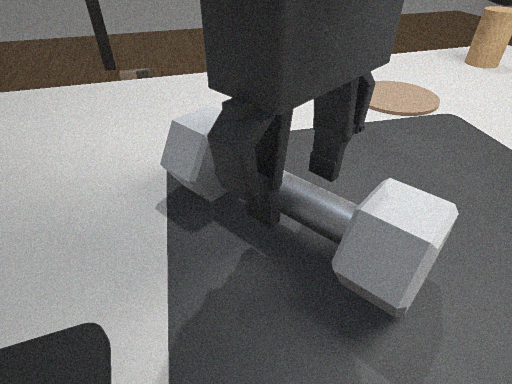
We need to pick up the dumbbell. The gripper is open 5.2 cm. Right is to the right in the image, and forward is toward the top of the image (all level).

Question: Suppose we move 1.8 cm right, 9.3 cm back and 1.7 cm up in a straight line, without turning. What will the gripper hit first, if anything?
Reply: The dumbbell
